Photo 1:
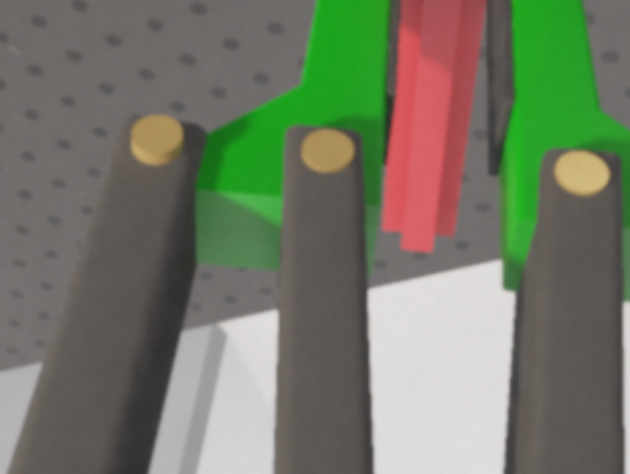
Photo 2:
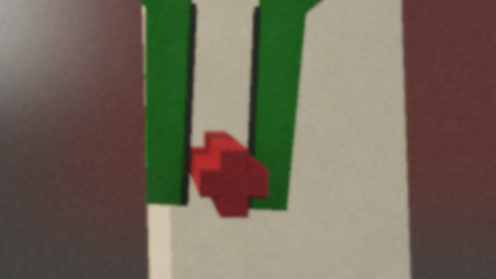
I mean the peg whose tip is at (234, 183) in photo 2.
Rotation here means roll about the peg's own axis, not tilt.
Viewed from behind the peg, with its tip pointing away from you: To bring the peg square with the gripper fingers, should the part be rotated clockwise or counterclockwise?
counterclockwise
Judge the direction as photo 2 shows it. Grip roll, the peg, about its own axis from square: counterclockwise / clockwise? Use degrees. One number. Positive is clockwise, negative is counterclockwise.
-2
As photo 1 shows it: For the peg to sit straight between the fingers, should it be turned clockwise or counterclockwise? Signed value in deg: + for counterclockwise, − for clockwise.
2
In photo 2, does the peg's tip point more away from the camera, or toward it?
toward
